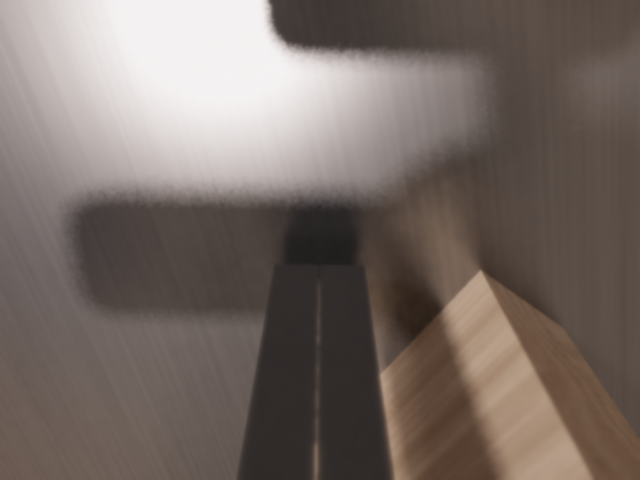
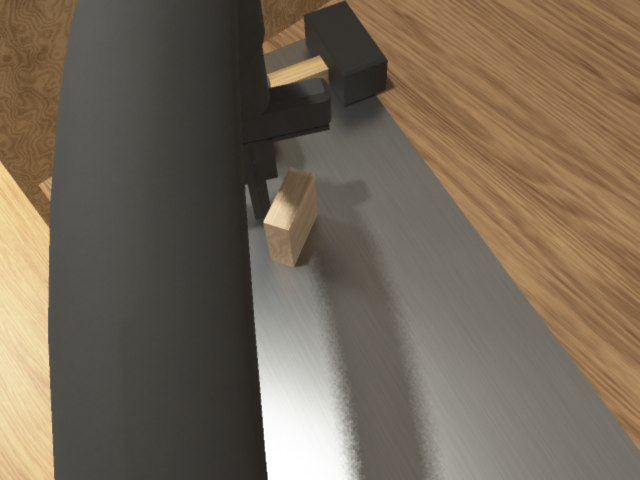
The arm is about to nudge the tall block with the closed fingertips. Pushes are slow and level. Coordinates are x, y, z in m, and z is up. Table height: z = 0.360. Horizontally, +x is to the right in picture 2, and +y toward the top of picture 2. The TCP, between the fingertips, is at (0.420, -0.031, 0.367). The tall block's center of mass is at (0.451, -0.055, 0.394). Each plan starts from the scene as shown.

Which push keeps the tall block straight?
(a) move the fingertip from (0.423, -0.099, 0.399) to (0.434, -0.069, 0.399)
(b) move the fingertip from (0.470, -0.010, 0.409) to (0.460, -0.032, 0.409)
(b)
